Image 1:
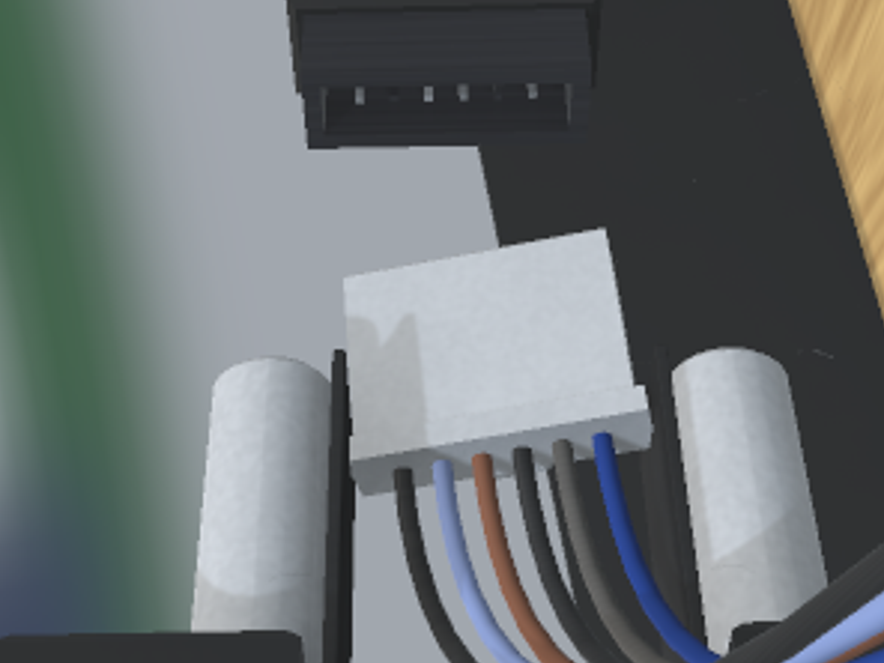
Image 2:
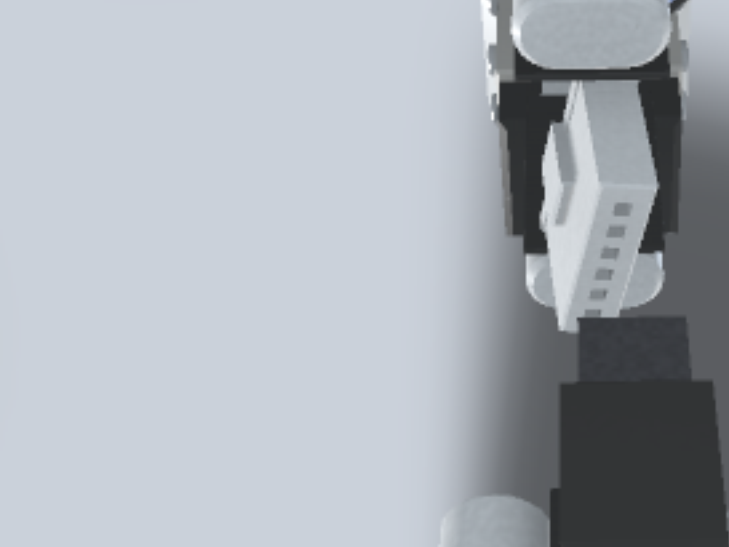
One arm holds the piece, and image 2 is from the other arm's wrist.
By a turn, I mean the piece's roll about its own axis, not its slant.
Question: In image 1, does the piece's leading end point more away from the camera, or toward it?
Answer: Away
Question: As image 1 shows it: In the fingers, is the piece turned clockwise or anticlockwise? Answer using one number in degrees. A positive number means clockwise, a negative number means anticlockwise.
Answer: -11
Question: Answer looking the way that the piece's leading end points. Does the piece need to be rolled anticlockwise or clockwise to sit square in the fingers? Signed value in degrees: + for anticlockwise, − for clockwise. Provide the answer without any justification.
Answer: -11
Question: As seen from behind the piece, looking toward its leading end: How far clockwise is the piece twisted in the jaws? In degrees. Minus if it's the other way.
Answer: -11
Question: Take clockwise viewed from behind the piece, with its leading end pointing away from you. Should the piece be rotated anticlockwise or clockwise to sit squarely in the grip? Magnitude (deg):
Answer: 11° clockwise
